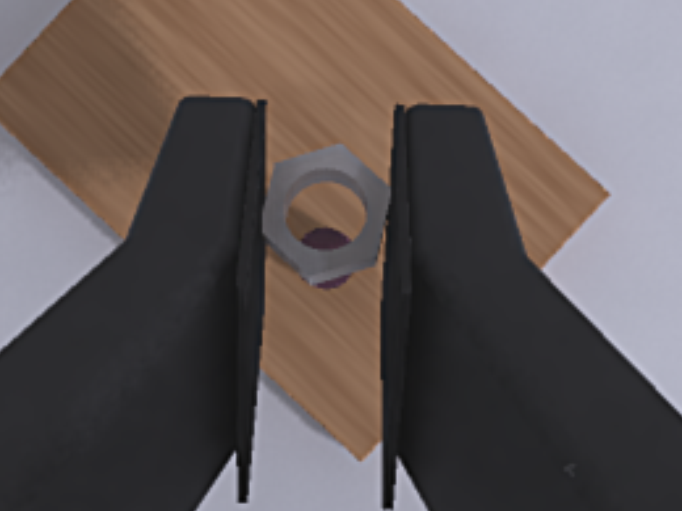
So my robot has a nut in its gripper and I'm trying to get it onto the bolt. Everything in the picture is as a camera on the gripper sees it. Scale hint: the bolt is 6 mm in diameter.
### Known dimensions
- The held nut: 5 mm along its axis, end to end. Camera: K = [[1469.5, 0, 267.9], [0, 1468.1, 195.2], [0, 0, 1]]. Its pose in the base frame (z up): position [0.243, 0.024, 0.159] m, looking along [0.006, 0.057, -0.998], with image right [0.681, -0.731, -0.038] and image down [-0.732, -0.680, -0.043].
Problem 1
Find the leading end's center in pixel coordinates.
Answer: (326, 221)
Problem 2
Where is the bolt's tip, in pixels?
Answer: (325, 258)
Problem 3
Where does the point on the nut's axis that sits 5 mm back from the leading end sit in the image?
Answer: (325, 209)
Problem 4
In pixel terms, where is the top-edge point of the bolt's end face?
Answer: (325, 227)
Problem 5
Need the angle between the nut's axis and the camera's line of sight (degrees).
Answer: 11°
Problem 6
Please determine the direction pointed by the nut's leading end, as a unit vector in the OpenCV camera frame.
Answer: [0.06, 0.21, 0.98]
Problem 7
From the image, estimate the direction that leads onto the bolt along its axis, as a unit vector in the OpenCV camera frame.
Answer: [0.04, 0.04, 1.00]
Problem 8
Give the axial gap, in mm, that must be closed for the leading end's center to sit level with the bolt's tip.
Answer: Can't tell exactly from nearly end-on: roughly 13 to 28 mm. A side view would help.
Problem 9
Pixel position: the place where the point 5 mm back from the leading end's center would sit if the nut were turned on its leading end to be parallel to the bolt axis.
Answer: (326, 219)
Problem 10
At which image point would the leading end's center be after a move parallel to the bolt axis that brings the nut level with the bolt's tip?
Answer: (326, 226)
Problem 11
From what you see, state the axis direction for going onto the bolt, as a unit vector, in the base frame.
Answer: [0.00, 0.00, -1.00]
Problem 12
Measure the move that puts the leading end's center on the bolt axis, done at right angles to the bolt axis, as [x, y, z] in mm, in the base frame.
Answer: [-2.3, -2.0, 0.0]
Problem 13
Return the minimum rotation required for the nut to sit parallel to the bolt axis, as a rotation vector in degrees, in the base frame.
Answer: [7, -6, 0]
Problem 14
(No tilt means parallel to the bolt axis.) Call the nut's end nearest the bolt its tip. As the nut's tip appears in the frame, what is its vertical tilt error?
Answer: Tip tilted down
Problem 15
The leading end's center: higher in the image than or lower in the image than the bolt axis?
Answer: higher
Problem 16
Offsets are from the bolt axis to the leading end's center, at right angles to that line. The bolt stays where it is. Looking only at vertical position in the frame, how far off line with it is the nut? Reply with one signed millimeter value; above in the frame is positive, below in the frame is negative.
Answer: +3 mm
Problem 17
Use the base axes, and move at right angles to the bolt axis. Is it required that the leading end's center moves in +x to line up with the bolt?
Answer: no
